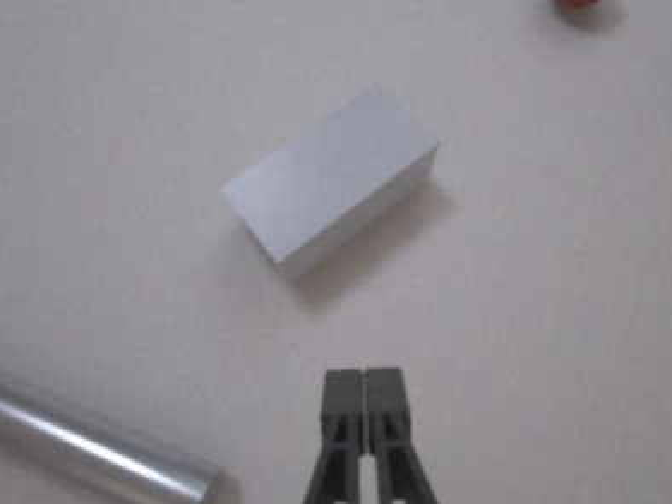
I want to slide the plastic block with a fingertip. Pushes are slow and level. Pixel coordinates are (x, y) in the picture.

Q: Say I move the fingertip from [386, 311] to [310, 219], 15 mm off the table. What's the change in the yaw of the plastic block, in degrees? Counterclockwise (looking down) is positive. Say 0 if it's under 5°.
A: -21
